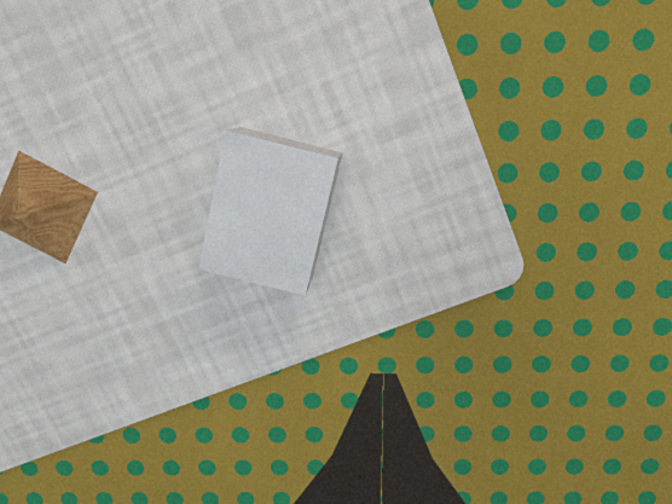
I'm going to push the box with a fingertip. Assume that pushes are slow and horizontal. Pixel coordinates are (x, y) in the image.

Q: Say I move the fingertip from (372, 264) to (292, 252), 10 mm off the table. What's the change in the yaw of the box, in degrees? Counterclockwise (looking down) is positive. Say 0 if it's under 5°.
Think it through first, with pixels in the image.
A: In the image, it goes mostly left.
The center of mass is at (272, 209).
The push's line passes below the center of mass.
Pushing left, below the center of mass, turns it clockwise.
Answer: -19
